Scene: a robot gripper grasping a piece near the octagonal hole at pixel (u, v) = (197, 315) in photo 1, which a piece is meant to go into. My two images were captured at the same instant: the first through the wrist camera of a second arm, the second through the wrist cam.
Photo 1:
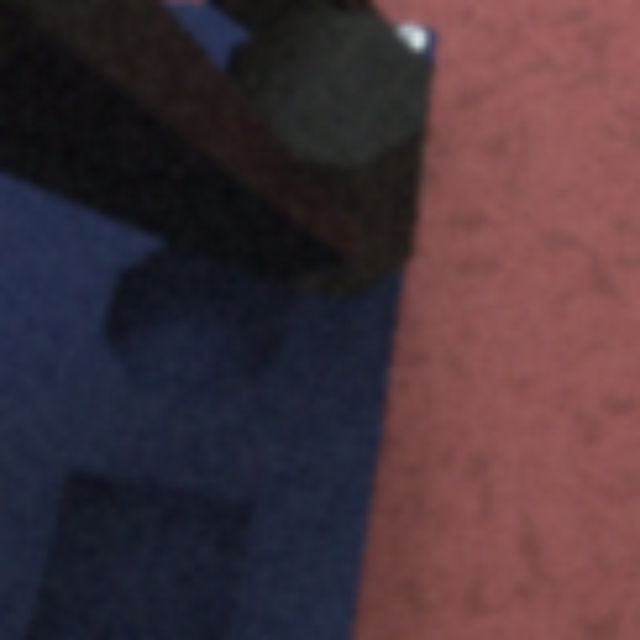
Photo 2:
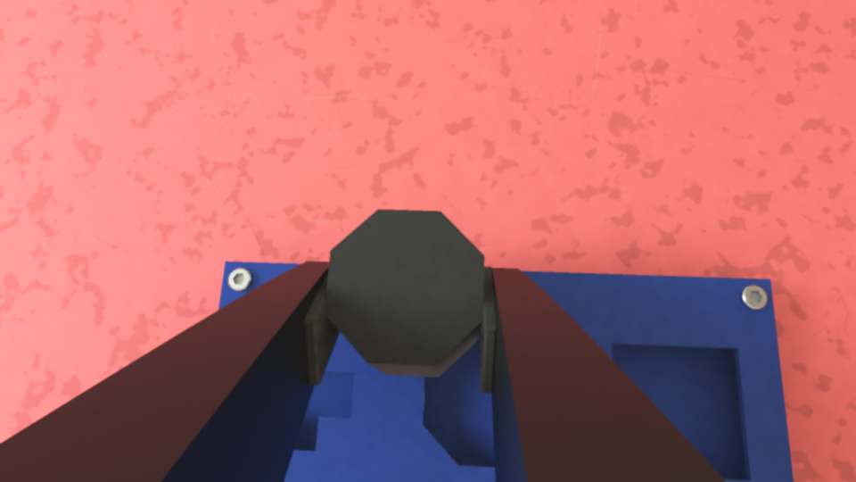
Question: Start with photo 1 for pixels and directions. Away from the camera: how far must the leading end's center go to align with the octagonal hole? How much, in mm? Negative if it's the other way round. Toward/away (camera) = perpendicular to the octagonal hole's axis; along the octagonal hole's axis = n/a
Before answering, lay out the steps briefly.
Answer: Leading end at [329, 219], octagonal hole at [197, 315]
Gap along the axis ≈ 7.5 mm
Pushed straight in, it lands at [329, 242]
Its miss has a component of 64.9 px further from the camera
Scale that way ≈ 4.58 px/mm
Offset = 64.9 / 4.58 = 14.2 mm
Answer: -14.2

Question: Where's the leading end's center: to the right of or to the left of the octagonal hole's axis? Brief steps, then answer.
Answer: Leading end at [329, 219], octagonal hole at [197, 315]
Gap along the axis ≈ 7.5 mm
Pushed straight in, it lands at [329, 242]
Its miss has a component of 135.8 px to the right
Scale that way ≈ 5.45 px/mm
Offset = 135.8 / 5.45 = 24.9 mm
Answer: Right
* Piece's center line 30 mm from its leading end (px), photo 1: [330, 116]
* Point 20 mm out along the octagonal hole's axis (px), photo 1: [189, 253]
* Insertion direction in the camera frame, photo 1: [-0.03, 0.51, 0.86]
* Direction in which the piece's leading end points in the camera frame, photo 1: [-0.03, 0.51, 0.86]
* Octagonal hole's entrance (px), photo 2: [485, 401]
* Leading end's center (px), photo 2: [416, 314]
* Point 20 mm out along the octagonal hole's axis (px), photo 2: [490, 399]
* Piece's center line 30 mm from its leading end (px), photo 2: [408, 292]
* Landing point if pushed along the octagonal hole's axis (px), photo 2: [417, 318]

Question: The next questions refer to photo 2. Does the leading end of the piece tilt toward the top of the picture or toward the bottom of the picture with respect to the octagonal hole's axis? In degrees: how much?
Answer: 0 degrees
